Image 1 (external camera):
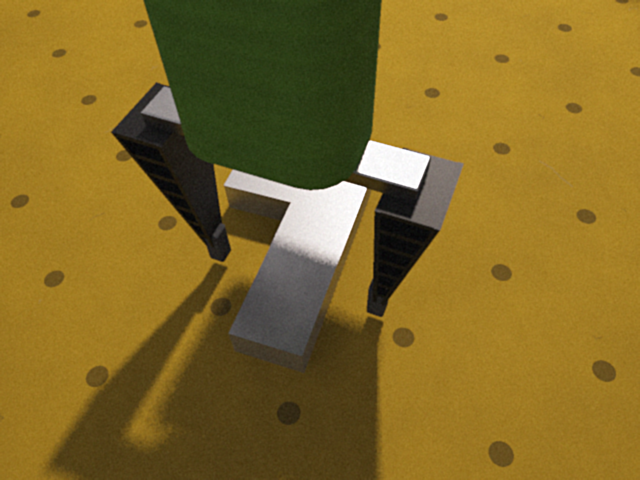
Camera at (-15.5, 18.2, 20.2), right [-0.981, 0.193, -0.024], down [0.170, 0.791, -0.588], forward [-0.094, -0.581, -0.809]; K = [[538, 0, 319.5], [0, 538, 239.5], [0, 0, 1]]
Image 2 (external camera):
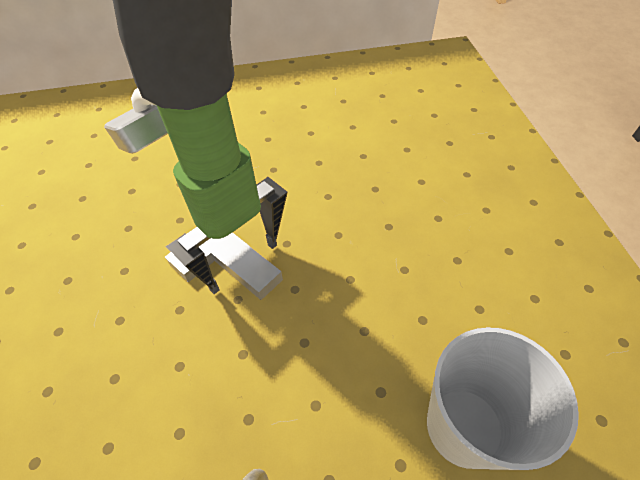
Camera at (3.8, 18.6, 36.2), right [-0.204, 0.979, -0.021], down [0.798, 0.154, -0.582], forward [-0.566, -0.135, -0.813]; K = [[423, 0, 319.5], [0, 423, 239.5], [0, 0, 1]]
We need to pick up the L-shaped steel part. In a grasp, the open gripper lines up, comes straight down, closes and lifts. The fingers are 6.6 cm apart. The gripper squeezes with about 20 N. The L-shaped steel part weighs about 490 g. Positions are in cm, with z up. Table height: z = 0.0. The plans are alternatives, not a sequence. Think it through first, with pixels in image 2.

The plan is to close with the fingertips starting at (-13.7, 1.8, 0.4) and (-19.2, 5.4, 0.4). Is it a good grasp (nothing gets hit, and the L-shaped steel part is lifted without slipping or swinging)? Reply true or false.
Open fingertips: (195, 283) and (248, 244)
Their height above the table: 0.4 cm
Way in: clear.
The fingers overlap it by 1.2 cm from their tips.
Width at the pads: 2.9 cm
Once gripped, the pads press on it head-on.
Weight: about 490 g
Center of mass: (224, 258), 0.7 cm horizontally from the middle of where it's gripped
The pads can hold that.
Answer: true

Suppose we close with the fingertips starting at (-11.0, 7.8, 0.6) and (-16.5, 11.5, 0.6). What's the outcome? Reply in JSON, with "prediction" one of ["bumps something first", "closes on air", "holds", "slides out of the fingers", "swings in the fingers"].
Open fingertips: (246, 318) and (299, 274)
Their height above the table: 0.6 cm
Way in: clear.
Between the pads: nothing. They close 0.6 cm to the side of it.
Answer: {"prediction": "closes on air"}

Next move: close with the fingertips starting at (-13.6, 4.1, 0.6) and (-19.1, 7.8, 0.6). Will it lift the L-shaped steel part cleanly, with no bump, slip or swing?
Open fingertips: (217, 287) and (269, 247)
Their height above the table: 0.6 cm
Way in: clear.
The fingers overlap it by 1.0 cm from their tips.
Width at the pads: 3.0 cm
Once gripped, the pads press on it head-on.
Weight: about 490 g
Center of mass: (224, 258), 2.3 cm horizontally from the middle of where it's gripped
The pads can hold that.
Answer: Yes
